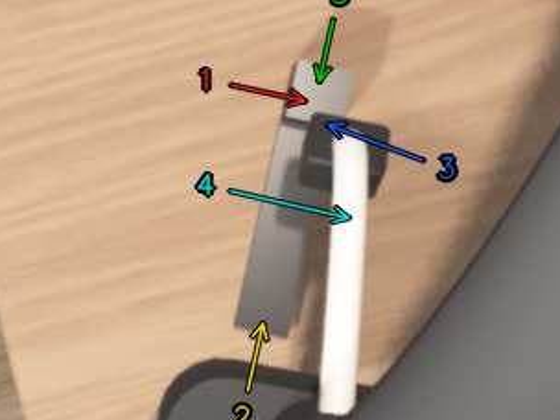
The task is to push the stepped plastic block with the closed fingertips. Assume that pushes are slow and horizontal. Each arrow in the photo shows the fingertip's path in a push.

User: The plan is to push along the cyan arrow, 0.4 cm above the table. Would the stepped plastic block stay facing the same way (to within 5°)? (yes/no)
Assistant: no
